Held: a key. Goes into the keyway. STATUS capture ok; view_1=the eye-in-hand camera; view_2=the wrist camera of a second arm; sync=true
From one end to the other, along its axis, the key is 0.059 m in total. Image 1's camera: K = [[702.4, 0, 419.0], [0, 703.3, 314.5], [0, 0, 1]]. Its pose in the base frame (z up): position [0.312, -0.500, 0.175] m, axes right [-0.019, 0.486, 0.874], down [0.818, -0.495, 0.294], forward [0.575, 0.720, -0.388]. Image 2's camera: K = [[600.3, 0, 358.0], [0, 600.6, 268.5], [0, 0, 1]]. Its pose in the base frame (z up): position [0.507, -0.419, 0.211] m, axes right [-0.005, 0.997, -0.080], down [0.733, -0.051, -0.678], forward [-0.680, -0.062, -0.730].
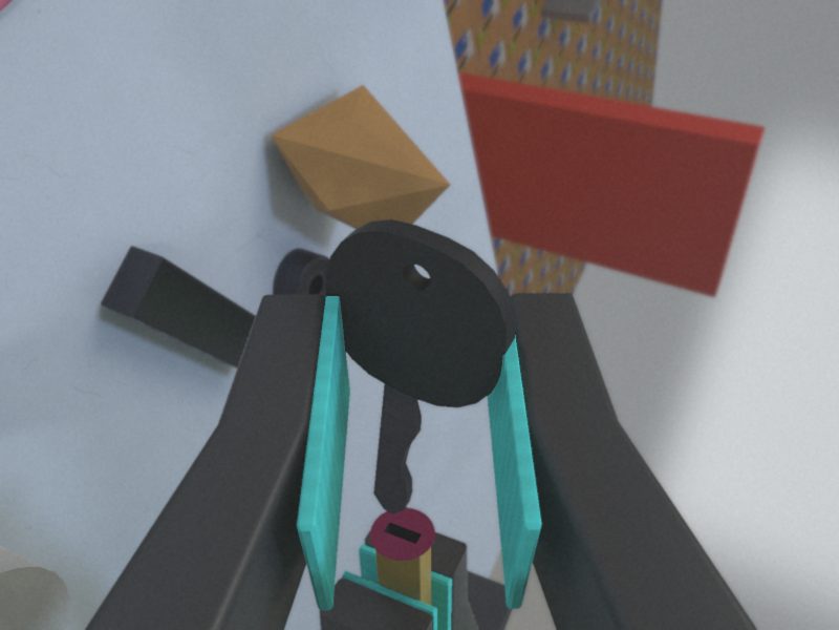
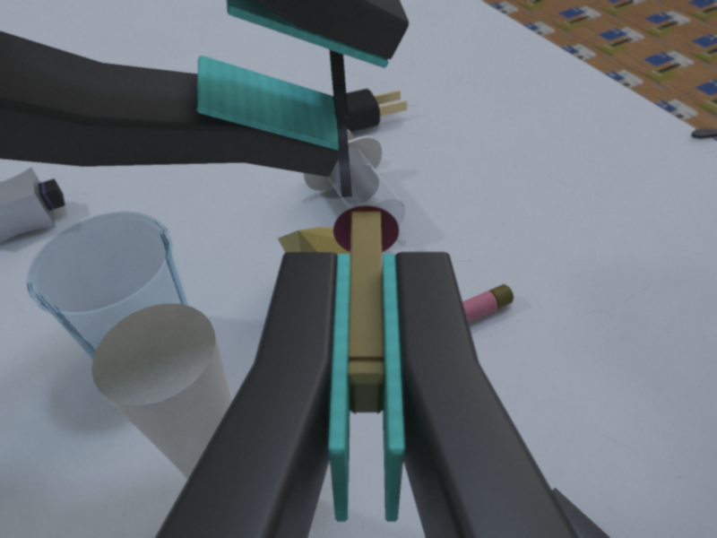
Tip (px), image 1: x=391, y=507
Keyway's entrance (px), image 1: x=402, y=533
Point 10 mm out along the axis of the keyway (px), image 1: x=401, y=497
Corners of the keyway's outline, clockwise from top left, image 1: x=389, y=522, x=421, y=534, x=416, y=544, x=383, y=531
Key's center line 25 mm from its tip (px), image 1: x=403, y=416
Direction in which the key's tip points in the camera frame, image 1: [-0.10, 0.75, 0.66]
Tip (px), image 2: x=346, y=193
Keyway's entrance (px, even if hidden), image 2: x=366, y=231
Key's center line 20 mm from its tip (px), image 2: x=342, y=127
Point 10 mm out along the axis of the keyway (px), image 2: x=366, y=198
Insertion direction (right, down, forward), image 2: [-0.01, 0.71, -0.71]
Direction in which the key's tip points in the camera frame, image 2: [0.06, 0.81, -0.59]
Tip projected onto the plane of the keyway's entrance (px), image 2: x=345, y=231
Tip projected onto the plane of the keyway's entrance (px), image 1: x=393, y=548

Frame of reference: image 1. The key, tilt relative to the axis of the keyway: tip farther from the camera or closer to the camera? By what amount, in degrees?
8 degrees farther

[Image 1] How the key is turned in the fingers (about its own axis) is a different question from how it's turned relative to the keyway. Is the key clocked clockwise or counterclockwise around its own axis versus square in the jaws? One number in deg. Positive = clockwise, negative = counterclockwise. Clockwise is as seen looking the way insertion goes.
28

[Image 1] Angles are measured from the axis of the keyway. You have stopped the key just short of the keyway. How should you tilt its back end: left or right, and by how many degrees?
Left, 6°

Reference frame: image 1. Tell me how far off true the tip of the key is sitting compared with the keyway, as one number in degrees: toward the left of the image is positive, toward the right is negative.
6°

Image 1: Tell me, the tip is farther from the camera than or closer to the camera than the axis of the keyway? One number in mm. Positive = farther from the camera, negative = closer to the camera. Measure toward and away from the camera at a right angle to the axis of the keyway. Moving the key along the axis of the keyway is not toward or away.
-3.5

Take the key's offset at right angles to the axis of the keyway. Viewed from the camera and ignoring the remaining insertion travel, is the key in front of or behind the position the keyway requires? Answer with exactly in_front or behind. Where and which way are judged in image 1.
in_front

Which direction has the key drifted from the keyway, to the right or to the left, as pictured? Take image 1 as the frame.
It has drifted to the left.

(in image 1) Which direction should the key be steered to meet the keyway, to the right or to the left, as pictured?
It should be steered to the right.

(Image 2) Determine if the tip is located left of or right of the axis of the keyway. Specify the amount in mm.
4.0 mm left

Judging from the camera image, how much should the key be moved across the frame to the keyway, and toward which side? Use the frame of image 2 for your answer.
4.0 mm toward the right
